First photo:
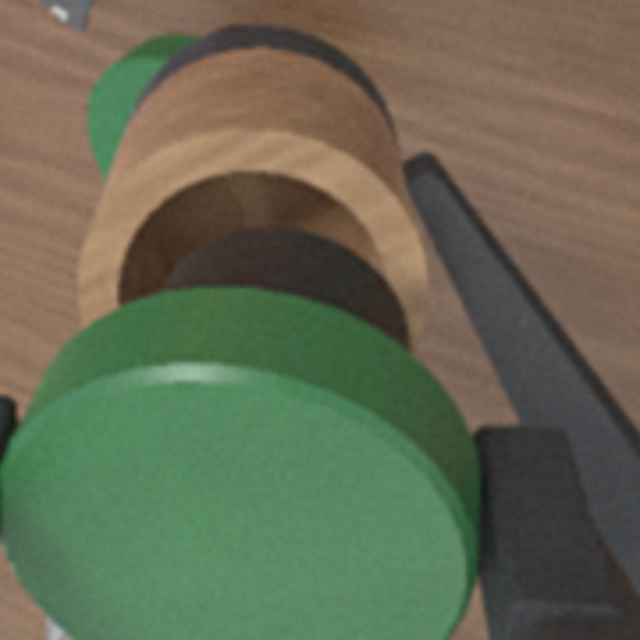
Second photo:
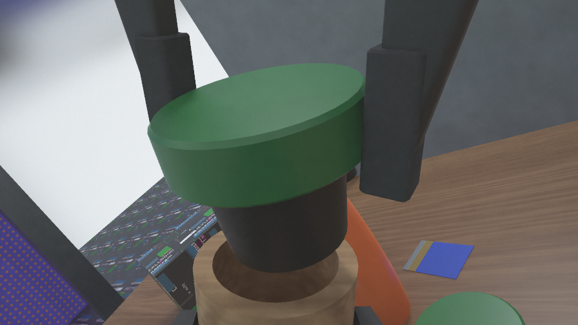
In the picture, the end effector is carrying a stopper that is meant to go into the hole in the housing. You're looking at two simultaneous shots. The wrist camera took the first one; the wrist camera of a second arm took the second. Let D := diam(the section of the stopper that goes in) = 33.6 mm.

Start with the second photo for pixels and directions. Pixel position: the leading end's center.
[288, 230]

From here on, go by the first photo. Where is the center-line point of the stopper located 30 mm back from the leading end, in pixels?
[239, 516]

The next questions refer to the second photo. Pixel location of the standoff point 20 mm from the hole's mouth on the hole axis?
[275, 191]

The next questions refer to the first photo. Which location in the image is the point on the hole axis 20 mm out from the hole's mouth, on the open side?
[247, 378]

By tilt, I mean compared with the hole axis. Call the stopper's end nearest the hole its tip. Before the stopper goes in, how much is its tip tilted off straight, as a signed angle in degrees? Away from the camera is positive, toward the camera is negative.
-10°

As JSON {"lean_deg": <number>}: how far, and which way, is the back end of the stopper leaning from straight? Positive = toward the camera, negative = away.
{"lean_deg": -10}

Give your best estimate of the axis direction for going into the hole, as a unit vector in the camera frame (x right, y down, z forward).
[0.03, -0.52, 0.86]

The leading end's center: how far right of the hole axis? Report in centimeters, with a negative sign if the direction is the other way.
+0.37

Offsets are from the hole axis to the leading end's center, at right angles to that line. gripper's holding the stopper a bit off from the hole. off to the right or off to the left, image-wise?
to the right

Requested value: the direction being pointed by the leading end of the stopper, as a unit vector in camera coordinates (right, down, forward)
[0.16, -0.65, 0.74]

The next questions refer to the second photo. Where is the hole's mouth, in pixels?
[276, 258]

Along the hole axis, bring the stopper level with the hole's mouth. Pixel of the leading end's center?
[288, 262]

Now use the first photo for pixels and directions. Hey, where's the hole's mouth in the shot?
[252, 300]

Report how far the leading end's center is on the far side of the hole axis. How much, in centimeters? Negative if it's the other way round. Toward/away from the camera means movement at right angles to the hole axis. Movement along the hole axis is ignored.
-0.01

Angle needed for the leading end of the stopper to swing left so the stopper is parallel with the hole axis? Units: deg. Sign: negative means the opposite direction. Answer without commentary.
+7

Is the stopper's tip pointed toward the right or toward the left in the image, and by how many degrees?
Toward the right, 7°

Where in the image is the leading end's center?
[281, 336]

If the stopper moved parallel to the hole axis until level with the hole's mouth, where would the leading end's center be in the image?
[282, 300]

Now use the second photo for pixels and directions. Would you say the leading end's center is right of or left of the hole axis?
Right

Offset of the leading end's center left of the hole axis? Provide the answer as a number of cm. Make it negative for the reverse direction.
-0.33
